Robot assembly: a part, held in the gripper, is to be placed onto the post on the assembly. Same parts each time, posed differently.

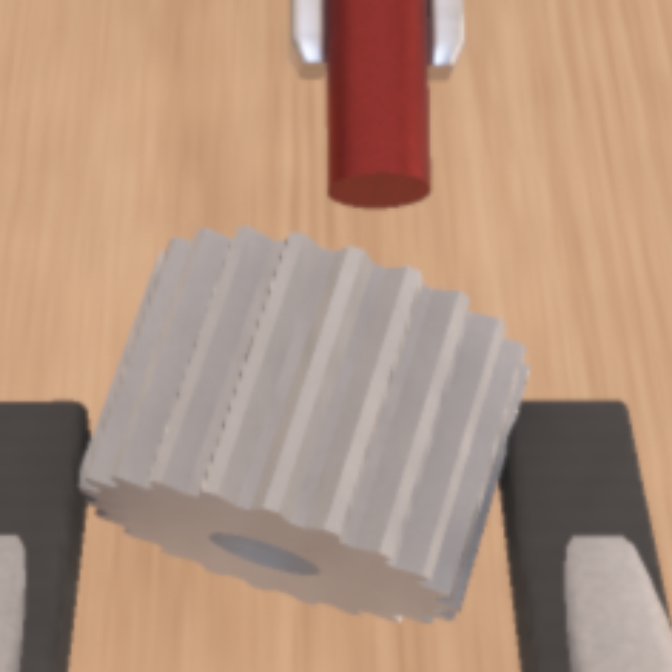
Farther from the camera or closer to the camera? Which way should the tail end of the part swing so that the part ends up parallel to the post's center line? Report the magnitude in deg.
Farther, 5°
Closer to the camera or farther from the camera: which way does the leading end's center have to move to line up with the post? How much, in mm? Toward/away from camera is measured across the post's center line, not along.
Farther, 2 mm
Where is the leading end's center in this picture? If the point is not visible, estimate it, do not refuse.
[340, 319]
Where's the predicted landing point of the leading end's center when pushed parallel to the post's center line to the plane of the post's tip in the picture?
[339, 186]

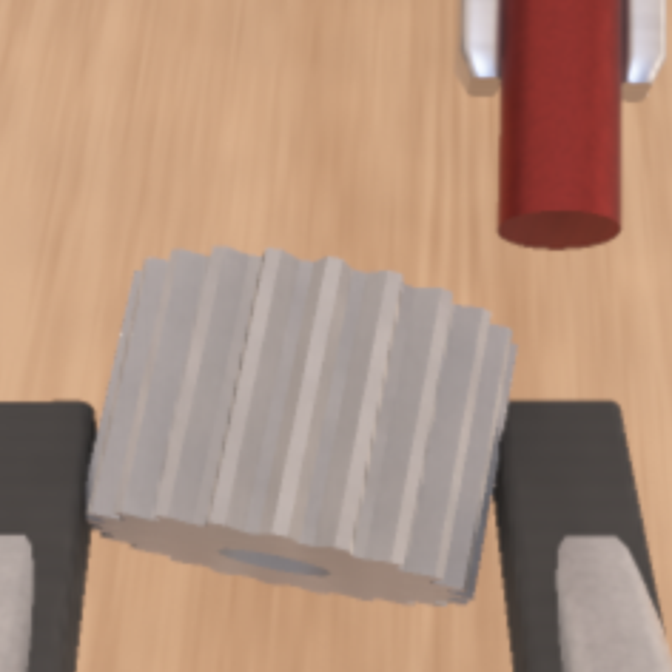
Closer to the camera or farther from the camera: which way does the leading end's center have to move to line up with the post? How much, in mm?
Closer, 16 mm
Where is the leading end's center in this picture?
[323, 316]
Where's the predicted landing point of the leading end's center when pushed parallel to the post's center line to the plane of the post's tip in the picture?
[324, 287]

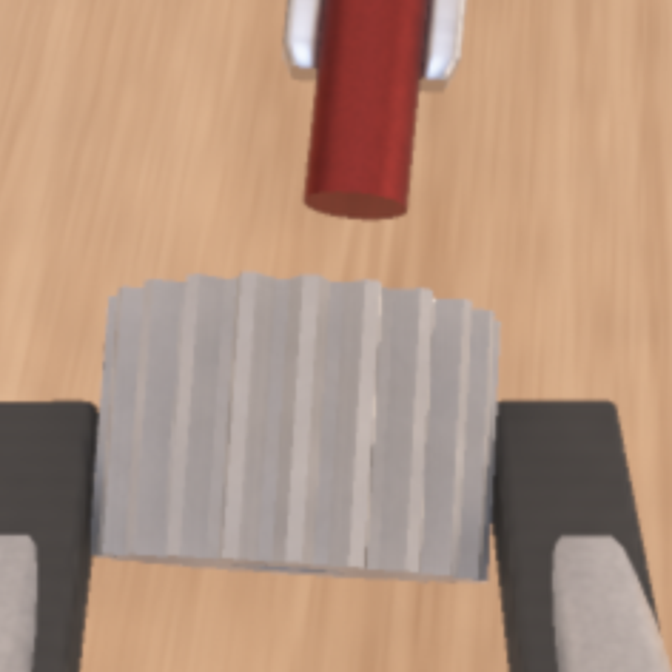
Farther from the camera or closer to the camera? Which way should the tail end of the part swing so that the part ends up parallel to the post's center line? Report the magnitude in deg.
0°
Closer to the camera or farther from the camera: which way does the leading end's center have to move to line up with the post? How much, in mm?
Farther, 2 mm
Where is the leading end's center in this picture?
[303, 315]
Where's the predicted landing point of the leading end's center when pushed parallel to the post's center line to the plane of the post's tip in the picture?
[315, 195]

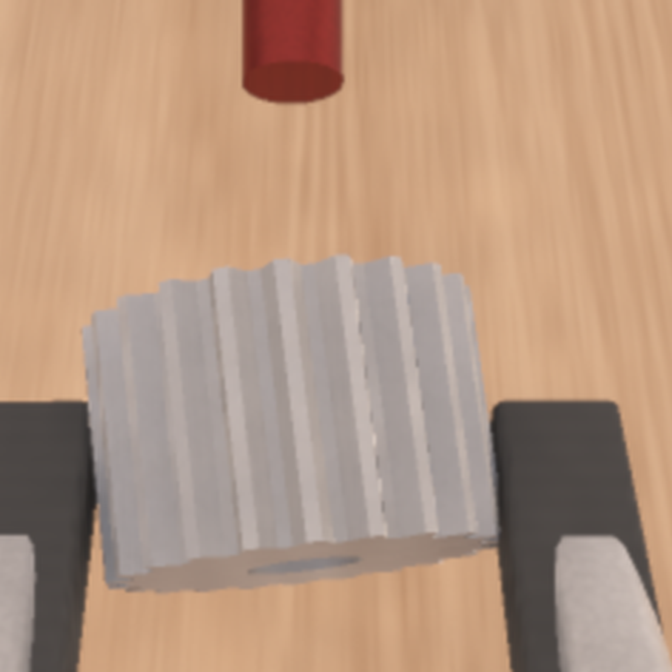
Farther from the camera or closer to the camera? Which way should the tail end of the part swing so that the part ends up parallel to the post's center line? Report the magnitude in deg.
Closer, 2°
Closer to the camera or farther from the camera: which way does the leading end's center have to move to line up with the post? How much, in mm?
Farther, 2 mm
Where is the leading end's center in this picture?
[275, 315]
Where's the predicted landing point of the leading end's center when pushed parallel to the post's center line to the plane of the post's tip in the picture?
[274, 76]

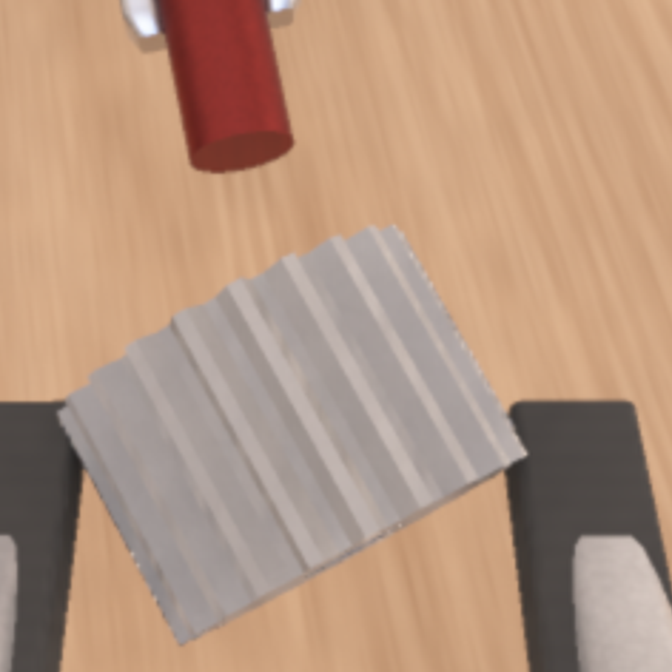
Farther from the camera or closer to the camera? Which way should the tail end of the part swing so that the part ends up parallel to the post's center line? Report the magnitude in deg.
Closer, 3°
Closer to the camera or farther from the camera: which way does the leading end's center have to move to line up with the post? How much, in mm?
Closer, 2 mm
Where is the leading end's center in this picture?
[230, 328]
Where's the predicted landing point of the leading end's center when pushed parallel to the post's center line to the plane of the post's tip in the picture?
[199, 169]

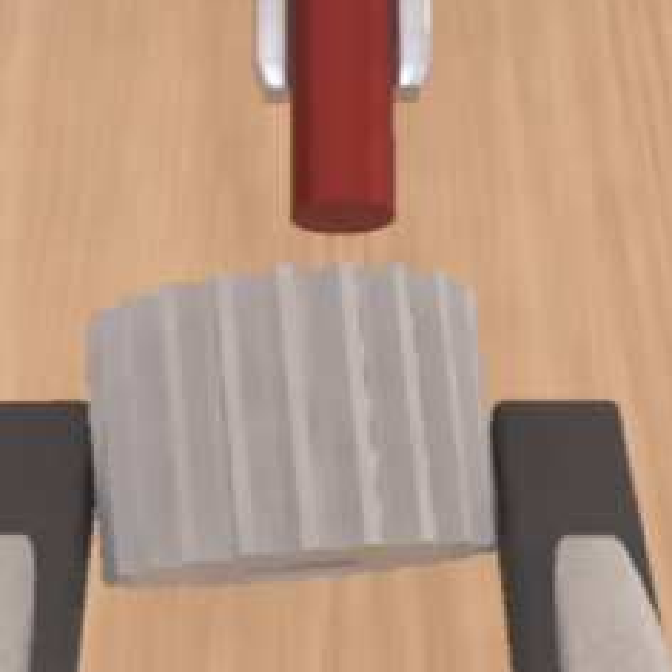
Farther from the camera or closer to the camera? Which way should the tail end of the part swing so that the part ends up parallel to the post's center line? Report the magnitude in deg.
Closer, 2°
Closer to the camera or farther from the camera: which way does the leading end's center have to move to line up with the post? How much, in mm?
0 mm
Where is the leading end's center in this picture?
[278, 315]
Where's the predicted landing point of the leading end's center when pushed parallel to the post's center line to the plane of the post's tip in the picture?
[278, 219]

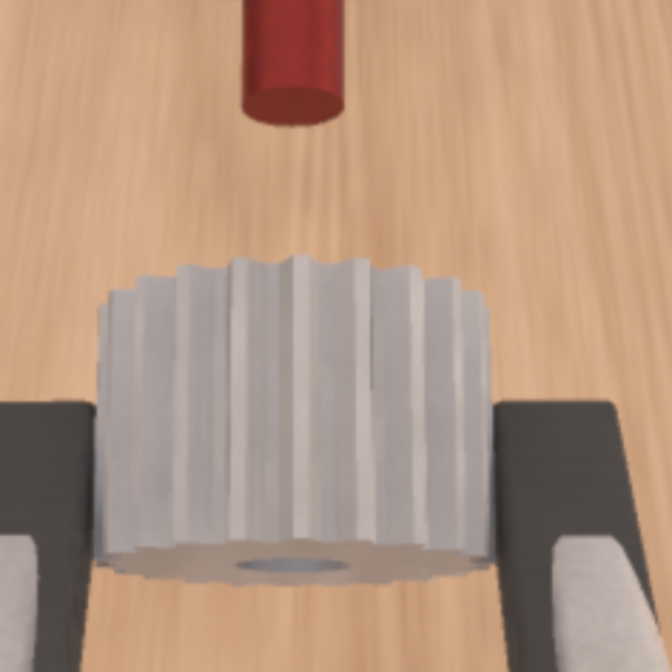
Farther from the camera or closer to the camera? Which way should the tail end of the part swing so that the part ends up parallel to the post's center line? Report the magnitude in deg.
0°
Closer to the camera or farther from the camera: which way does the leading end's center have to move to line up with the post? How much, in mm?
0 mm
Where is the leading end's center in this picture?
[293, 314]
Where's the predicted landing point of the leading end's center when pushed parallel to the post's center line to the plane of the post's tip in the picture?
[293, 107]

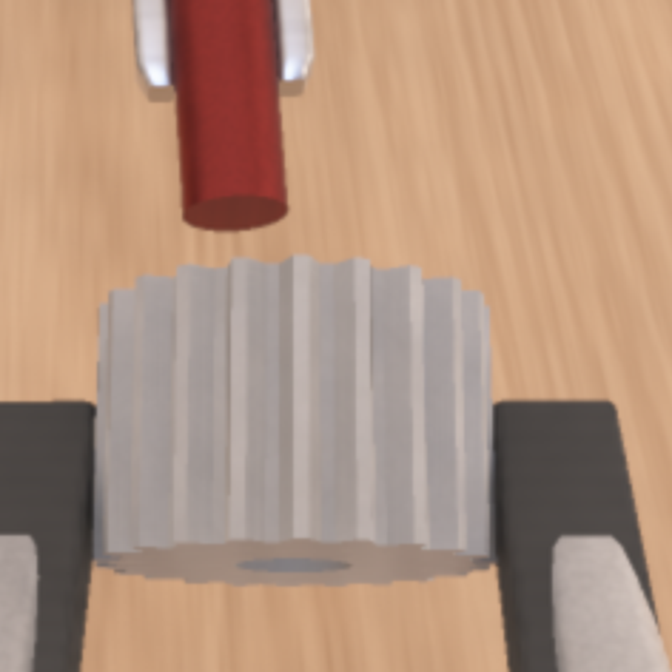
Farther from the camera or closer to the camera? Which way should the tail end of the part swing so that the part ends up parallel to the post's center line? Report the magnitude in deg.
0°
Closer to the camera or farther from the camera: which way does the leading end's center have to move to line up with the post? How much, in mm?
Closer, 2 mm
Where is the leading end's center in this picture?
[293, 314]
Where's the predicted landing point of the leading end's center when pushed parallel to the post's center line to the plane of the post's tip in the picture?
[285, 217]
